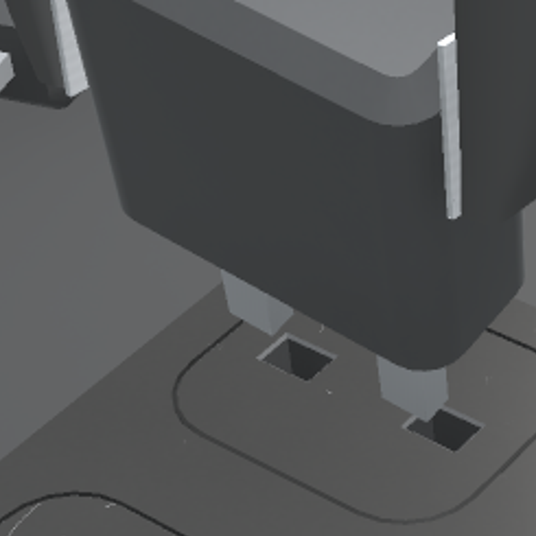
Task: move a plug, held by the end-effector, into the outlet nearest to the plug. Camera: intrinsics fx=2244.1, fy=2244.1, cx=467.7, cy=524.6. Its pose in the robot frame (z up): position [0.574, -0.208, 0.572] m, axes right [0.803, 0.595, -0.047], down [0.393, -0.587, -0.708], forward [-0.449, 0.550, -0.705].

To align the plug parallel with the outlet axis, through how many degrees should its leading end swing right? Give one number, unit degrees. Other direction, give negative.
-1.2
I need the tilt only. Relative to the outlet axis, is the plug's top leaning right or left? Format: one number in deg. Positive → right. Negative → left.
-1.2
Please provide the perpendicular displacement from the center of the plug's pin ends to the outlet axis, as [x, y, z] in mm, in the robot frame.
[0.0, 4.7, 0.0]
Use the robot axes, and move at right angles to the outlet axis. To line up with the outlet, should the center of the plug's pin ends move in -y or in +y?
+y
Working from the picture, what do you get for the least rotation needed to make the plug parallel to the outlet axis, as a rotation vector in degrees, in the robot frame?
[-10, -7, 0]
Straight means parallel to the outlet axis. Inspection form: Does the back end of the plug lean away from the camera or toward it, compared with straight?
The back end leans 12.0° toward the camera.
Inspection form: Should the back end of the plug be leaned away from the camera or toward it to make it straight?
The back end should be leaned 12.0° away from the camera.
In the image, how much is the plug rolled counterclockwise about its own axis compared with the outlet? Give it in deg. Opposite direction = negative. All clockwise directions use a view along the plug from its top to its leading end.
0.5
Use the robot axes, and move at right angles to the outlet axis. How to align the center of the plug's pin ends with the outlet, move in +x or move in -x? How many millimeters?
0.0 mm
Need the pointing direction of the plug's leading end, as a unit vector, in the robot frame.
[-0.13, 0.17, -0.98]
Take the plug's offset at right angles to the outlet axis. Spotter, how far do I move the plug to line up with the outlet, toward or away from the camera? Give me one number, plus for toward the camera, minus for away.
-3.4 mm
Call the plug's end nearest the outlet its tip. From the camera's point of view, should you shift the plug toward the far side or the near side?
The far side
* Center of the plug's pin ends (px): (337, 357)
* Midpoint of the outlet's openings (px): (368, 390)
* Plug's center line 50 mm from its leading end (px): (288, 38)
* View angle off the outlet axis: 48.8°
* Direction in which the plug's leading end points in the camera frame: [0.04, 0.55, 0.84]
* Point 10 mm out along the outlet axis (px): (361, 325)
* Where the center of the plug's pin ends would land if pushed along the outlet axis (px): (344, 412)
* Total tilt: 12.0°
